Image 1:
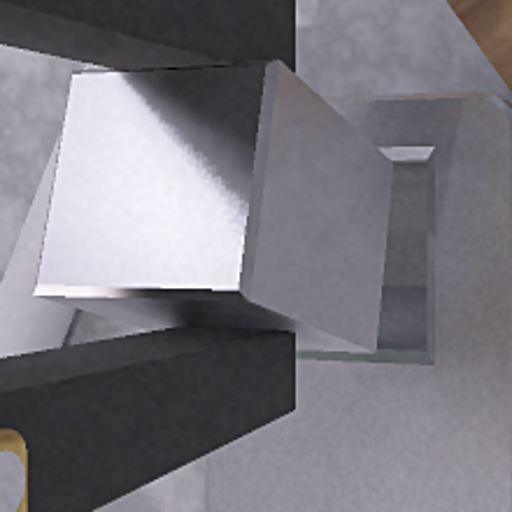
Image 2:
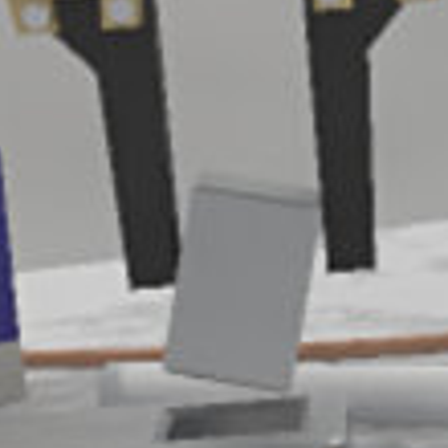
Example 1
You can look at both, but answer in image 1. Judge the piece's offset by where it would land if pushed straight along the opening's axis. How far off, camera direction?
0.9 mm too far from the camera.

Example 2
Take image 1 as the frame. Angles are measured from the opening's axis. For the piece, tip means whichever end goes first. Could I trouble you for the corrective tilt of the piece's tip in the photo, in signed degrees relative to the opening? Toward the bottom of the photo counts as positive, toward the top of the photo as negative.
-15°

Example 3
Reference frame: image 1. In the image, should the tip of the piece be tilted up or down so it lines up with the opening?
up
